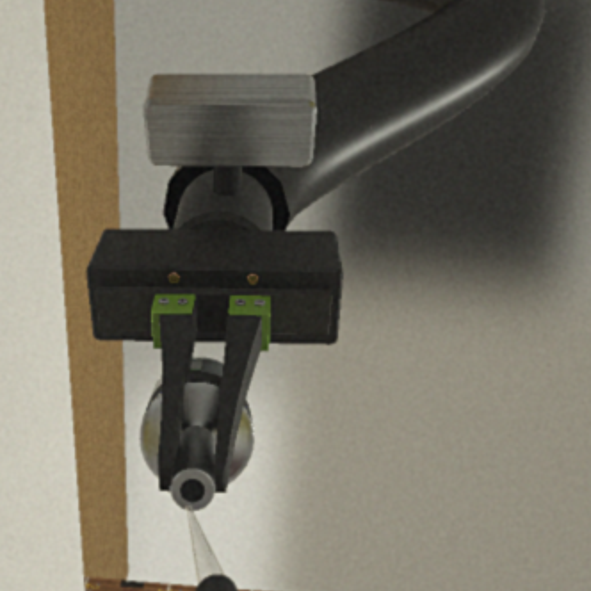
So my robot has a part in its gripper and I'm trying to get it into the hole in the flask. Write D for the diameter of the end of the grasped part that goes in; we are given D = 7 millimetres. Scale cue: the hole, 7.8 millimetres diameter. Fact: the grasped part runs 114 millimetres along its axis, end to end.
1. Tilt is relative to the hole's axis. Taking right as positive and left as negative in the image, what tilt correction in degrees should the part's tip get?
8°
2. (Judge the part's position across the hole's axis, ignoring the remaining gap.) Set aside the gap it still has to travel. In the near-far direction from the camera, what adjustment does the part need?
Move it farther from the camera.
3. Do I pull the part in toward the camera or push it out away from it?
Push it out away from the camera, 4.1 mm.
